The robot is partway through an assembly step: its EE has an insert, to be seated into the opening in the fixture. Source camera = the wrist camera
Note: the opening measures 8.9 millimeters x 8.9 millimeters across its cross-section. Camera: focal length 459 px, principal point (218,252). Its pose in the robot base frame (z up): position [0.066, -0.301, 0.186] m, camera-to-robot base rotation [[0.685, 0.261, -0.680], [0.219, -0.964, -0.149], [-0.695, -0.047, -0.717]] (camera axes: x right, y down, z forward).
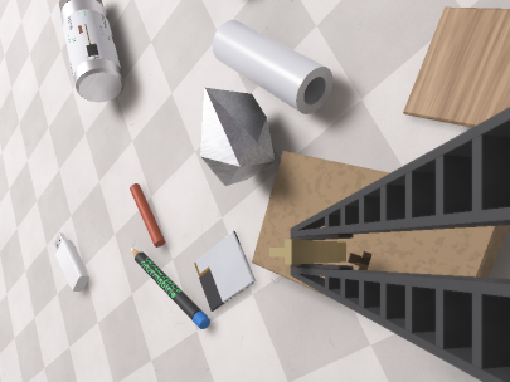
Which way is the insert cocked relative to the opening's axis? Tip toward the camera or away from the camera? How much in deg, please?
Away, 8 deg
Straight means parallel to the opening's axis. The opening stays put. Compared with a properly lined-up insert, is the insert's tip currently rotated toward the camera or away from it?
The tip is rotated 8° away from the camera.
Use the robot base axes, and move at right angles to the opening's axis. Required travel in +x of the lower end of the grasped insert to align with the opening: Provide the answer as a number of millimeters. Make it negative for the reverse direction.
3.8
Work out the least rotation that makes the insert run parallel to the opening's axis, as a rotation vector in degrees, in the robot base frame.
[-1, -8, 0]
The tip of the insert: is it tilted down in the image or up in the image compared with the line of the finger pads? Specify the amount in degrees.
0 deg
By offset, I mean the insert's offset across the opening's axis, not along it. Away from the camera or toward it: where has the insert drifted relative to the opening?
Away from it
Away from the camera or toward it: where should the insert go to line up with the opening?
Toward it
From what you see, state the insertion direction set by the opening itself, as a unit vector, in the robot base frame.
[0.00, 0.00, -1.00]
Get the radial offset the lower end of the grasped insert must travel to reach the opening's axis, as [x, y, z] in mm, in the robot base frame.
[3.8, -2.2, 0.0]
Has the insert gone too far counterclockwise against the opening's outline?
Yes
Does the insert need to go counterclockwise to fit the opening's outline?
No
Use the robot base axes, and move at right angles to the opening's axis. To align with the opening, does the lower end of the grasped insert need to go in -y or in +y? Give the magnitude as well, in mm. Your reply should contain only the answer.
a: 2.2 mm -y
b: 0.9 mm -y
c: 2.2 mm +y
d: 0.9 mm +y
a
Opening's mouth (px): (358,261)
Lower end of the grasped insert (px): (336,252)
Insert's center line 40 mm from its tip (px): (288,252)
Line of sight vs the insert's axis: 22 deg
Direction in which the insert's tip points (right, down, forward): [0.60, 0.00, 0.80]
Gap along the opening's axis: 12.4 mm
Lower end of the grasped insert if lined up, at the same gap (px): (343,259)
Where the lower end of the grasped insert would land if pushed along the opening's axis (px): (352,253)
